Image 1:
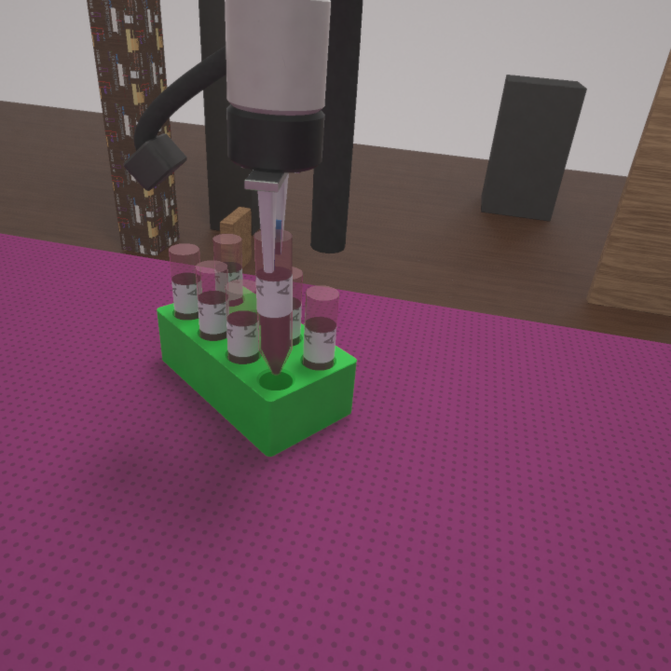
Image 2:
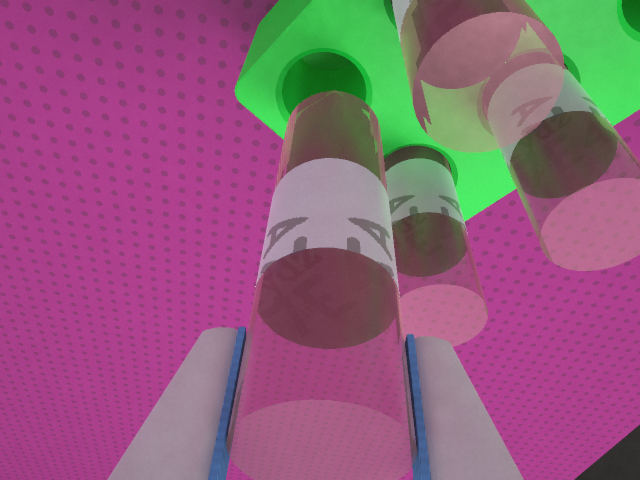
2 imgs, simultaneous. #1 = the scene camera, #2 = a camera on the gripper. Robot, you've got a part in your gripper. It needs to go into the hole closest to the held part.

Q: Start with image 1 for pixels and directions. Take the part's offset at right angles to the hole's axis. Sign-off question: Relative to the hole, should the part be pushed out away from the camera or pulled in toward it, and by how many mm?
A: In toward the camera, 3.6 mm
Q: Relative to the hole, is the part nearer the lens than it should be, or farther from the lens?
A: Farther
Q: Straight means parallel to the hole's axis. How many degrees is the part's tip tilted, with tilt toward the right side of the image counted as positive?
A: 1.7°
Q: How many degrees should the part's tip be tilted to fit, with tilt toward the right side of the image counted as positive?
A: -1.7°
